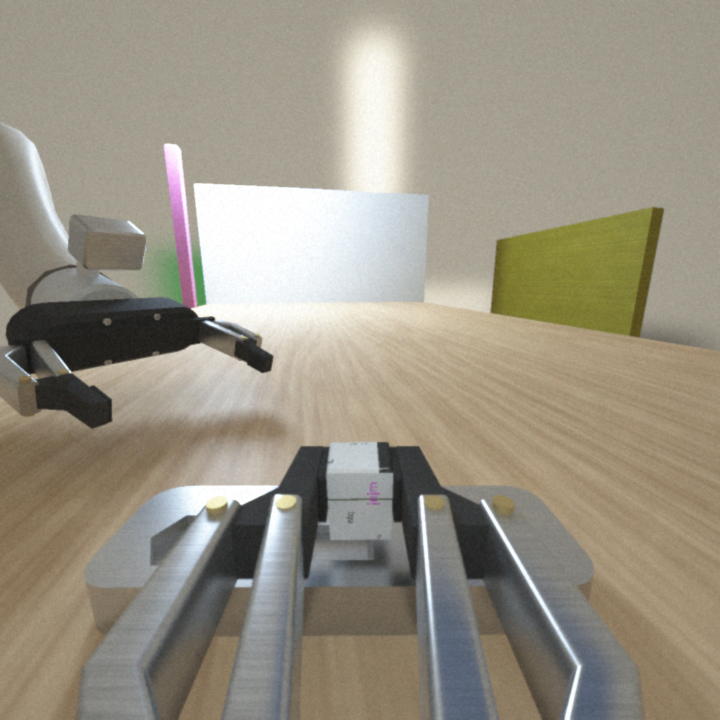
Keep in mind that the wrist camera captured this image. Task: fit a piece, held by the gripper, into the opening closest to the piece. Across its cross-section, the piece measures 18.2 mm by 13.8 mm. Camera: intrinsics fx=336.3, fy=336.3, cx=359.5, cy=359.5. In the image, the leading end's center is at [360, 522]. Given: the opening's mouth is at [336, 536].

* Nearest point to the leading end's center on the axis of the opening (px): [336, 522]
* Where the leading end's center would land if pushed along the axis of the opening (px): [360, 537]
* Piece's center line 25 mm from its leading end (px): [359, 458]
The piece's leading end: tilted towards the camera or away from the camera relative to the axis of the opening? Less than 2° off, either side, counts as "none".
Away
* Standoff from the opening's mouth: 5.5 mm
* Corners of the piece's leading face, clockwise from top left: [335, 508], [385, 507], [388, 539], [333, 539]
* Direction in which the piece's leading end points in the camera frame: [0.01, 0.93, 0.37]
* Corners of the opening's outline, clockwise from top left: [309, 520], [366, 520], [367, 555], [302, 555]
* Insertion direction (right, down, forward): [0.00, 0.97, 0.23]
